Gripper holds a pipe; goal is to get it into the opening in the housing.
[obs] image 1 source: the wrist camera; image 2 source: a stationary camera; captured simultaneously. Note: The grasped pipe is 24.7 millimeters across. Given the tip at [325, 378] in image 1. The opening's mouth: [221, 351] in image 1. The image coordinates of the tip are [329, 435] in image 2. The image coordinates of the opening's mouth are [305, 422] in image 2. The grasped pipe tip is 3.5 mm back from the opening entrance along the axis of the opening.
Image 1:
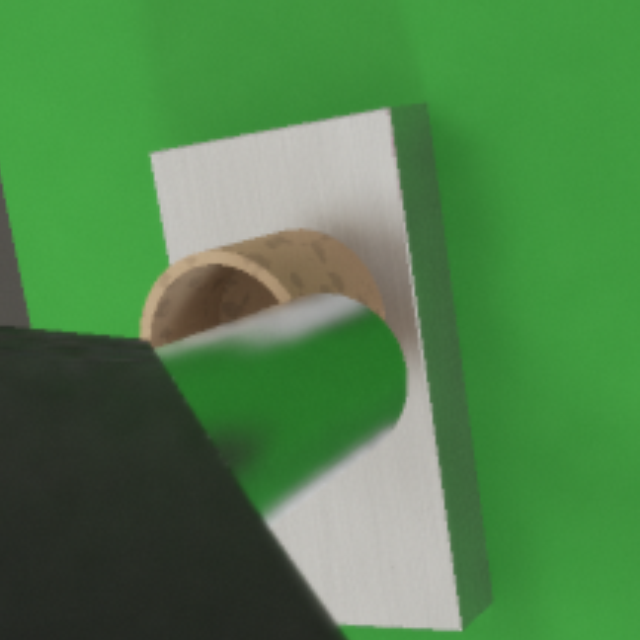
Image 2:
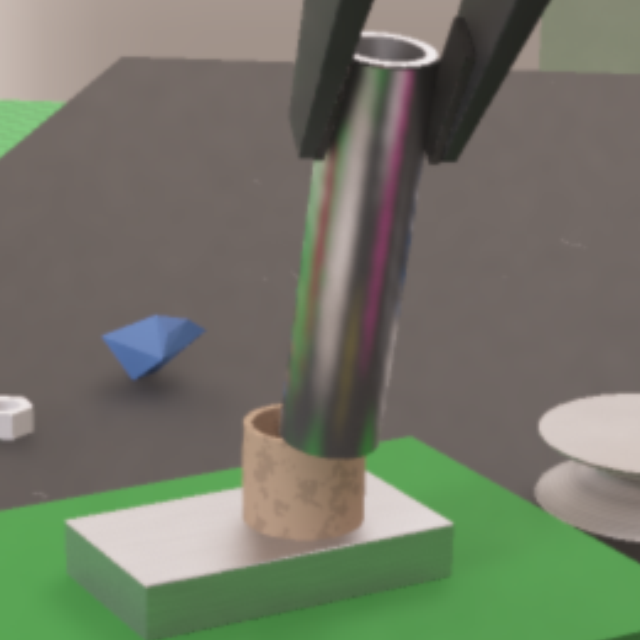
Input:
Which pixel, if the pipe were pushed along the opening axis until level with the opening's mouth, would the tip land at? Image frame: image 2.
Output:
[328, 449]

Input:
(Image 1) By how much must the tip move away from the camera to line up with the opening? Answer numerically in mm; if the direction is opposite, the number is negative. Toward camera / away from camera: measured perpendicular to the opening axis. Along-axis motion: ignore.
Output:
17.5

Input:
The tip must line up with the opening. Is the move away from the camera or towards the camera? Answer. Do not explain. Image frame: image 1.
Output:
away

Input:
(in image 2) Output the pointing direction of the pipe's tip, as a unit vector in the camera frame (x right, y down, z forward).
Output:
[-0.10, 0.87, 0.48]

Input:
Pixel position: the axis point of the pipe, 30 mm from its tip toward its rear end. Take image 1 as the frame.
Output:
[244, 422]

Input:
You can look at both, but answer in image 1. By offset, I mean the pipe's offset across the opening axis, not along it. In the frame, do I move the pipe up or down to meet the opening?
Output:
up

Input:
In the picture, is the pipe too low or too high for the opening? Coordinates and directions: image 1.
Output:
It's too low in the picture.

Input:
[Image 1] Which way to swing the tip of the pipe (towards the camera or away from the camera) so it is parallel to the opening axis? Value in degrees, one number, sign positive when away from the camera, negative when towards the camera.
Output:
-9

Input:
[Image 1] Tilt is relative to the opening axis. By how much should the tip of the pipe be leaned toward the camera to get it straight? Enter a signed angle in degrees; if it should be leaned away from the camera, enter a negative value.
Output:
9°

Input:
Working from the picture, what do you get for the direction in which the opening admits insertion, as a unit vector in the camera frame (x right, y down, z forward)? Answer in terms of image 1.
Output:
[0.53, -0.27, 0.80]

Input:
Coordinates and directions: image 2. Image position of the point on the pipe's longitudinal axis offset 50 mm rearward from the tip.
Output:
[356, 244]

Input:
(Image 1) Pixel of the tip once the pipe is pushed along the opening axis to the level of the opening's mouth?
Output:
[336, 373]

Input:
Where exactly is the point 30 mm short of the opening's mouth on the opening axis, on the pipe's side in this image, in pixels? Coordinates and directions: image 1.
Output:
[103, 396]

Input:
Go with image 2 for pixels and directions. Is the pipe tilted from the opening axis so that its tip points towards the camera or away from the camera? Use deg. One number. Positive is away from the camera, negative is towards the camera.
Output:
7
